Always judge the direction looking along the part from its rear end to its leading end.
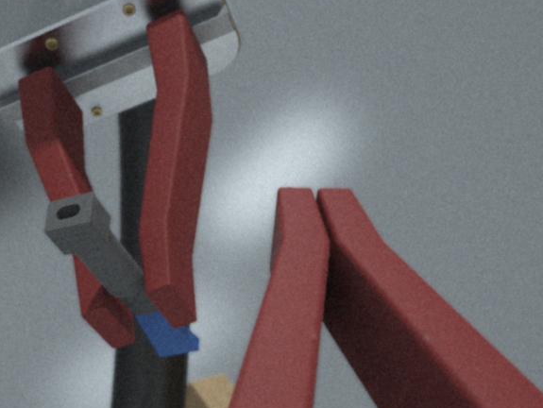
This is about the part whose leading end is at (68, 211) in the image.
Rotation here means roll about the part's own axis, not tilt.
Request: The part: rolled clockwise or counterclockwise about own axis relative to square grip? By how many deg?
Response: Counterclockwise, 10°
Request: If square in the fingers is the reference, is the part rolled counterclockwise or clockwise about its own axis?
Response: Counterclockwise
